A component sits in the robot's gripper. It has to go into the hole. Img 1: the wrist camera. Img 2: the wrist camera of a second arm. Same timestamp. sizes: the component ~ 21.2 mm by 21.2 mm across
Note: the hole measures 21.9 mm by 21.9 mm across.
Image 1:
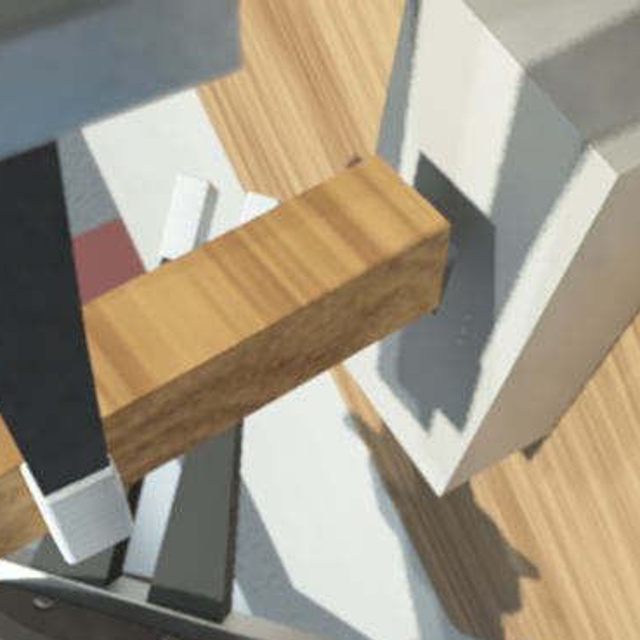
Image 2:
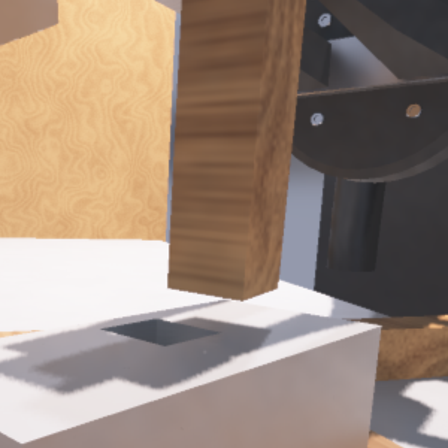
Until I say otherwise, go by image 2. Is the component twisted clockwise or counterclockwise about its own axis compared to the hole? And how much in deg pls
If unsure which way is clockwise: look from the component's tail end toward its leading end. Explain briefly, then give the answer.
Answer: Across its leading end, its midline runs from [188, 283] to [261, 294]
Matched to the hole, that would run from [191, 282] to [258, 295]
So it's rolled about 8° counterclockwise
=> Counterclockwise, 8°
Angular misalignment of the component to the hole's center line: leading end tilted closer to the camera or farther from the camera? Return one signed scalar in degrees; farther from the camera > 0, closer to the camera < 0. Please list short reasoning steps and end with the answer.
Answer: Leading end at [223, 288]
50 mm back along its center line: [238, 86]
If it were straight, that would be at [235, 88]
The difference has a component of 2.0 px closer to the camera
At about 0.84 px/mm, that's 2.0 / 0.84 = 2.4 mm
Its tail end leans asin(2.4 / 50) = 3° that way, so its leading end points farther from the camera
=> 3
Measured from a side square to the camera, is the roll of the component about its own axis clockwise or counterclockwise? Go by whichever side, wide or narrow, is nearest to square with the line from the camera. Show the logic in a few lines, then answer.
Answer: Across its leading end, its midline runs from [188, 283] to [261, 294]
Square to the camera, that would run from [182, 286] to [264, 291]
So it's rolled about 27° clockwise
=> Clockwise
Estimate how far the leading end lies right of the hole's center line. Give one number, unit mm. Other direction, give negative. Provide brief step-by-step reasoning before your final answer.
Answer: Leading end at [223, 288], hole at [160, 330]
Gap along the axis ≈ 10.0 mm
Pushed straight in, it lands at [220, 326]
Its miss has a component of 60.0 px right
Scale that way ≈ 3.91 px/mm
Offset = 60.0 / 3.91 = 15.3 mm
=> 15.3
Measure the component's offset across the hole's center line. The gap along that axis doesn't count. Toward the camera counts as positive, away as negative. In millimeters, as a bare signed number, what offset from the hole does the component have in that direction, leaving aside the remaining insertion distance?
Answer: -10.0
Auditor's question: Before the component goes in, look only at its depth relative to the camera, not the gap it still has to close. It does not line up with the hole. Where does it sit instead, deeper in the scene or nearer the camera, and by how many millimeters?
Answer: Deeper in the scene, 10.0 mm
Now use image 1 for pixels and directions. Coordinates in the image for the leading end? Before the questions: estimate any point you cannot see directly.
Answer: [408, 232]
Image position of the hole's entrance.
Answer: [416, 247]
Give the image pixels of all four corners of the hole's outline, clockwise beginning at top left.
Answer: [395, 172], [458, 251], [435, 316], [378, 243]
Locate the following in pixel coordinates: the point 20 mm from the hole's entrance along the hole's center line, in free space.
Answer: [335, 286]
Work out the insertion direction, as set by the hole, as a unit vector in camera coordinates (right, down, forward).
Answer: [0.84, -0.47, 0.26]
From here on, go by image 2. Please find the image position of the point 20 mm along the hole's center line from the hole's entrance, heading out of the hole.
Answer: [163, 251]
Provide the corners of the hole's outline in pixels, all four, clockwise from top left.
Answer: [99, 329], [156, 318], [222, 332], [164, 346]
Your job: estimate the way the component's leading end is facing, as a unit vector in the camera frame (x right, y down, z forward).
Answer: [-0.02, 0.97, 0.23]
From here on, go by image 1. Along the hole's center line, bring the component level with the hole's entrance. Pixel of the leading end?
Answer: [451, 211]
